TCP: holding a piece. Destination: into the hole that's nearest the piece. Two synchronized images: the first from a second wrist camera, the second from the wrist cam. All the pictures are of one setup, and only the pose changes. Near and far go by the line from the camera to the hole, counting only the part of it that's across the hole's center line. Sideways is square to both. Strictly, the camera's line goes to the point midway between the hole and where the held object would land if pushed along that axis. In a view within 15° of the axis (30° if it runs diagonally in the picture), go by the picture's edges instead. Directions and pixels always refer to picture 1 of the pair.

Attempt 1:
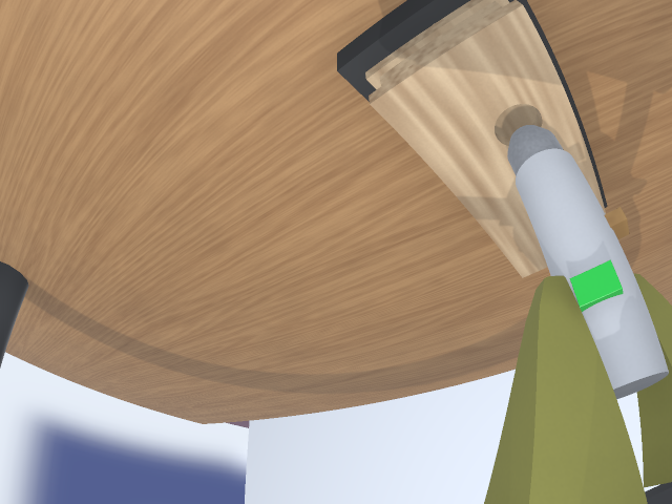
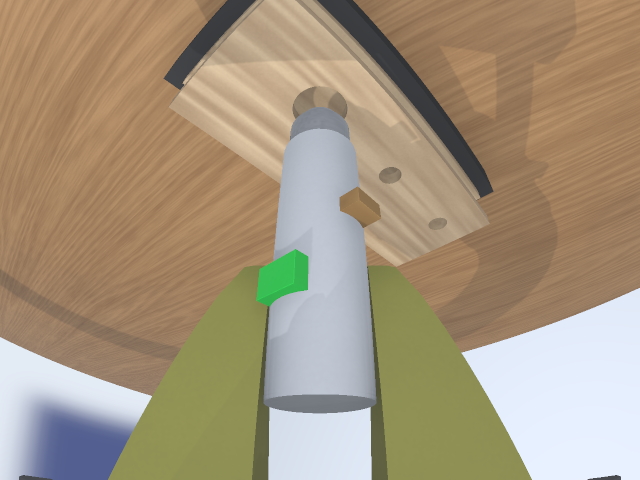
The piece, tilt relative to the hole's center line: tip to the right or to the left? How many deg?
0.0 degrees

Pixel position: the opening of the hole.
(518, 125)

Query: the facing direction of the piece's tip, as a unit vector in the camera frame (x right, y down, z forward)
[0.00, -0.81, 0.59]

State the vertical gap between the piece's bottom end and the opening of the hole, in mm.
6.8 mm

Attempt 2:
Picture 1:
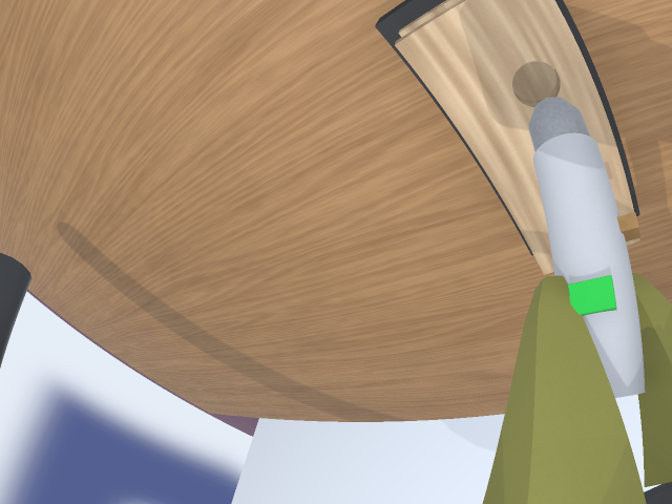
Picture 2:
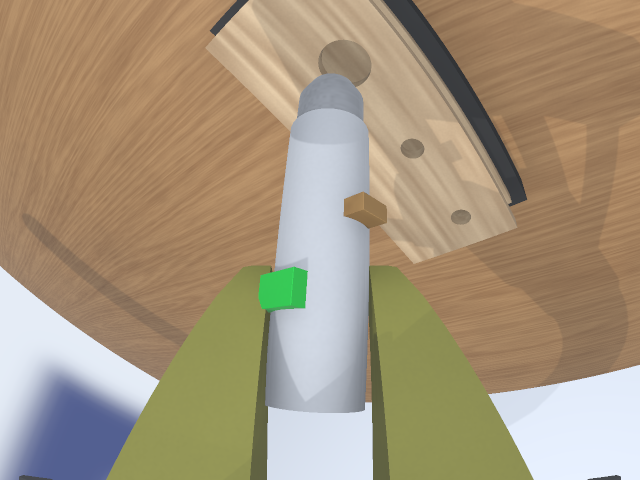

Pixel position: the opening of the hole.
(536, 84)

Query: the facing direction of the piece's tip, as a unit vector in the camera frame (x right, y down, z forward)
[0.06, -0.93, 0.37]

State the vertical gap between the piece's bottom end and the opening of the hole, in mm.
18.7 mm

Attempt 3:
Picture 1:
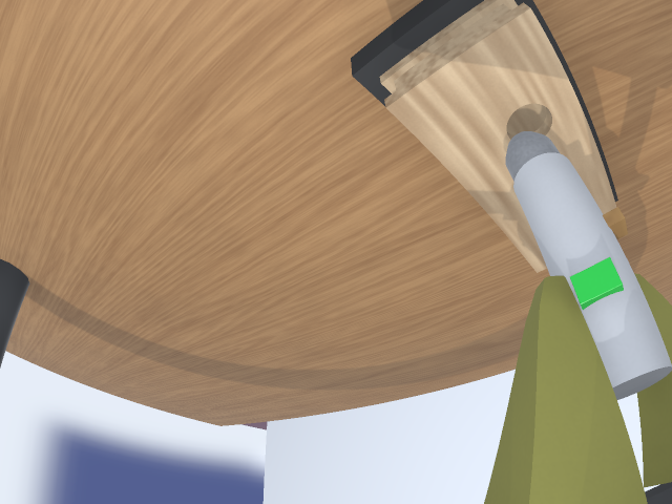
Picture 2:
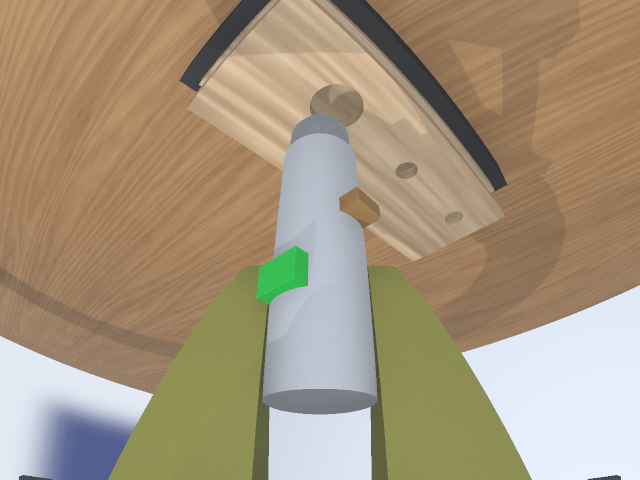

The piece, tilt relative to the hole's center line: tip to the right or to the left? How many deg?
left, 2.0 degrees

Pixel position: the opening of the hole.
(529, 124)

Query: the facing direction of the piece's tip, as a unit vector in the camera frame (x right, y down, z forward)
[0.00, -0.77, 0.63]

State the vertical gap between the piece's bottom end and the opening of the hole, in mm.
8.8 mm
